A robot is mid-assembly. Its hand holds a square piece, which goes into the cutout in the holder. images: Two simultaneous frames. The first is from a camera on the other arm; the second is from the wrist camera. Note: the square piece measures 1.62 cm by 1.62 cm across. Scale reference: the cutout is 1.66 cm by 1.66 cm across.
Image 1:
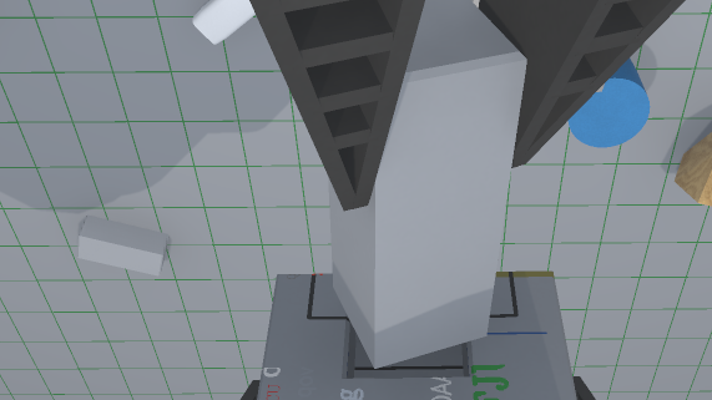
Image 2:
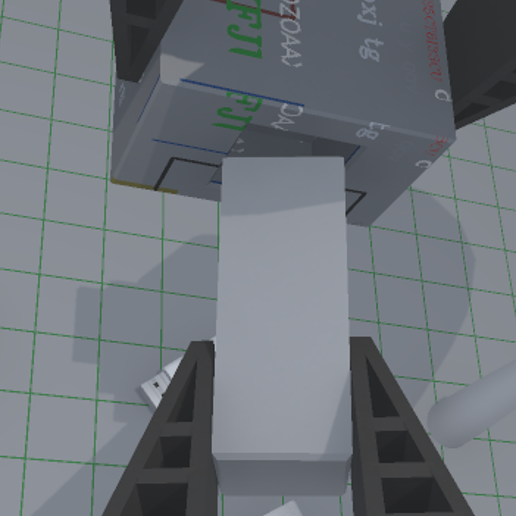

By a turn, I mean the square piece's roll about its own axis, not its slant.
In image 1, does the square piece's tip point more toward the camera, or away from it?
Away
